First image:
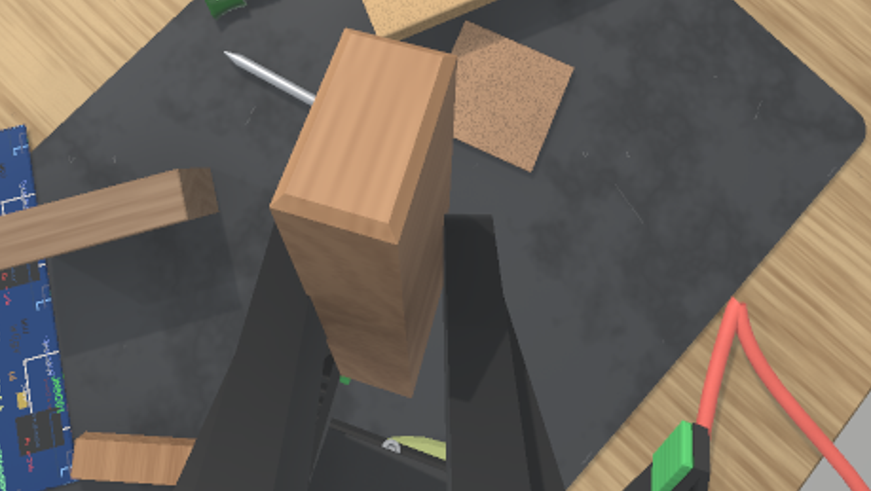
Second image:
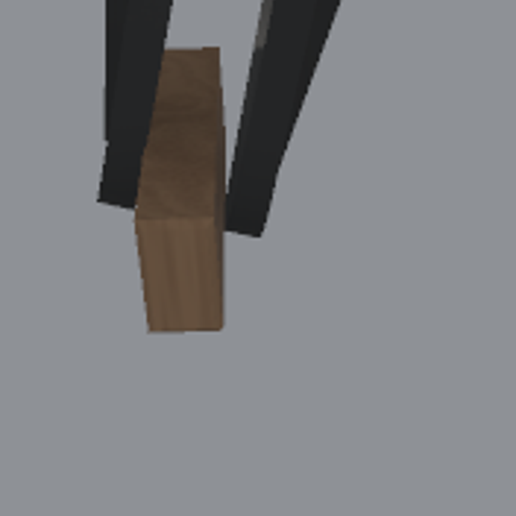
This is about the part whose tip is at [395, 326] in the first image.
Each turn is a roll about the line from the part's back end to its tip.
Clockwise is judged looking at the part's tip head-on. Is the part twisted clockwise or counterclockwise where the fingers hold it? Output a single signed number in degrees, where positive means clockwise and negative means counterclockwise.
-16
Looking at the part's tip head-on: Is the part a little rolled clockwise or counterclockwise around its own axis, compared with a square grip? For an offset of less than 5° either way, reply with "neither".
counterclockwise
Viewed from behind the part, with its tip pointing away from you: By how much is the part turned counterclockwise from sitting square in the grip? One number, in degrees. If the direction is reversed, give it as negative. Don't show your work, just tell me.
-16
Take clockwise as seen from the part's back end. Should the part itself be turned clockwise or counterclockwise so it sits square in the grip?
counterclockwise
